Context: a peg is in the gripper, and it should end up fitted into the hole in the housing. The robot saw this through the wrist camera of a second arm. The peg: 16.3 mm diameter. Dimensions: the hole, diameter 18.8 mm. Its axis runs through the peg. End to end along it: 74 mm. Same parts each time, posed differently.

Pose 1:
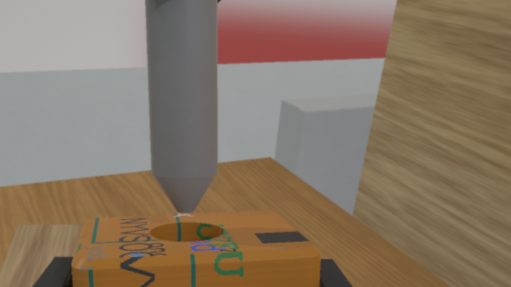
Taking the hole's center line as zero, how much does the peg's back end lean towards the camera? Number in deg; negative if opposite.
0
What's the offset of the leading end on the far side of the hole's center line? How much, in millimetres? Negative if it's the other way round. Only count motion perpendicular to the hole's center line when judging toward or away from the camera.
-0.7
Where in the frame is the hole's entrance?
(186, 231)
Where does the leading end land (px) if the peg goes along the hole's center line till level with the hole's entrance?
(185, 232)

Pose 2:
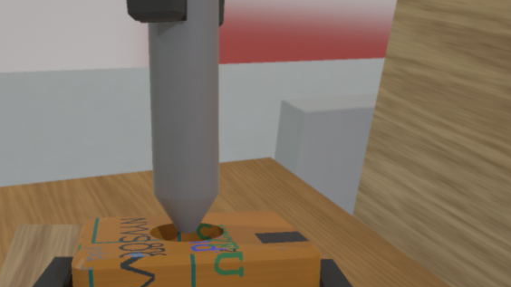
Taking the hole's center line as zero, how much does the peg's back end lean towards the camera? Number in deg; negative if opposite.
0
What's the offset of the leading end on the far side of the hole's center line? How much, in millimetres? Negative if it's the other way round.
0.0
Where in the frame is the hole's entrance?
(186, 231)
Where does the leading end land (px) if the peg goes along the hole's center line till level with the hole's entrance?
(186, 231)

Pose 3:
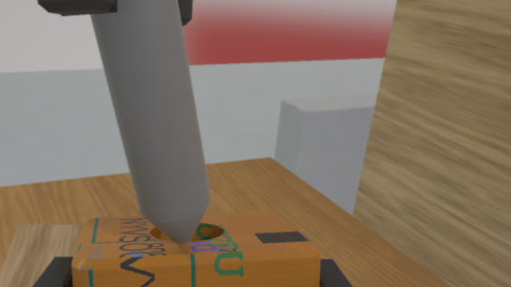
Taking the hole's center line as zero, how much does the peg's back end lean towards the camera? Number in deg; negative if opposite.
17
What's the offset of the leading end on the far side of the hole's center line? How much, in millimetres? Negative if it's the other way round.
-10.9
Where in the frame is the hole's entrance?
(186, 231)
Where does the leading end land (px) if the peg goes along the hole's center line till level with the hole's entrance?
(182, 243)
